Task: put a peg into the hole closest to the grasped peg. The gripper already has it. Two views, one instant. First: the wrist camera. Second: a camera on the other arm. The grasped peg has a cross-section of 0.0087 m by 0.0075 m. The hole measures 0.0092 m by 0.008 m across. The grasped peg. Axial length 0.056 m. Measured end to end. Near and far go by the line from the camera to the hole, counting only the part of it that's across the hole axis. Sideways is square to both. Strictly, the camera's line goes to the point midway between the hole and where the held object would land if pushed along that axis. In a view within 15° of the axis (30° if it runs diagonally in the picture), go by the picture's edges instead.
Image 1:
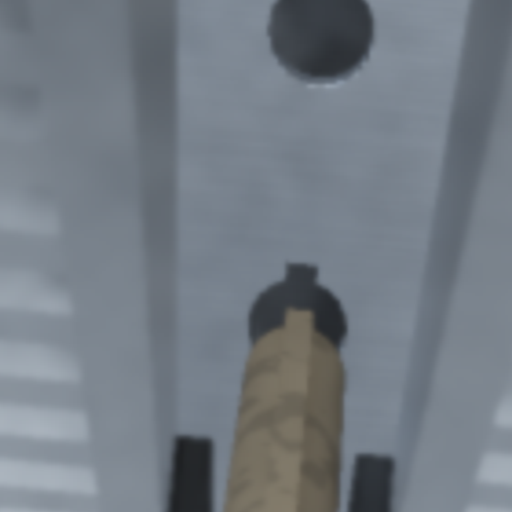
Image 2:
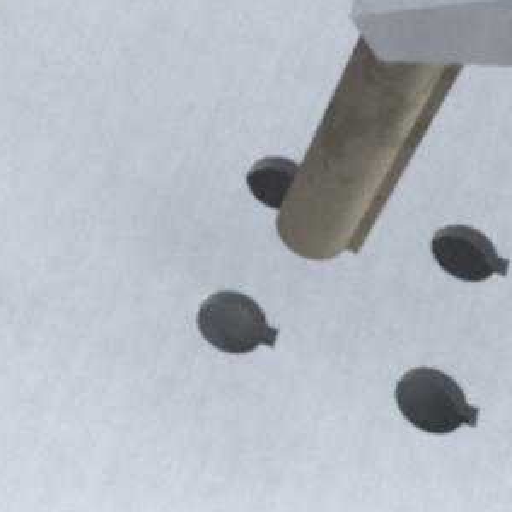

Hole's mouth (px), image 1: [297, 328]
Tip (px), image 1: [294, 376]
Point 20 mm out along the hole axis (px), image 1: [290, 410]
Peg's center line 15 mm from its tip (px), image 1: [287, 447]
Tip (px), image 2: [312, 228]
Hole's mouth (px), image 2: [232, 321]
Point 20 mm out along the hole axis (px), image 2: [275, 227]
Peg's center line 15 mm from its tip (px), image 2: [356, 141]
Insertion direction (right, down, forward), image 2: [-0.10, 0.60, 0.79]
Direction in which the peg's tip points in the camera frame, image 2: [-0.11, 0.61, 0.79]
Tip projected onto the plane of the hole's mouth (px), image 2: [260, 332]
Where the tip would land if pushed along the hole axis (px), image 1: [301, 288]
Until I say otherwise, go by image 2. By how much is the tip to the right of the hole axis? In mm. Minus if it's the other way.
3
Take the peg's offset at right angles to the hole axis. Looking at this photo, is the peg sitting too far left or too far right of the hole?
It's sitting too far right.
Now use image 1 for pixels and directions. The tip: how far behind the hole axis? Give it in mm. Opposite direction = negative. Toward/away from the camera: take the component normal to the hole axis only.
-3
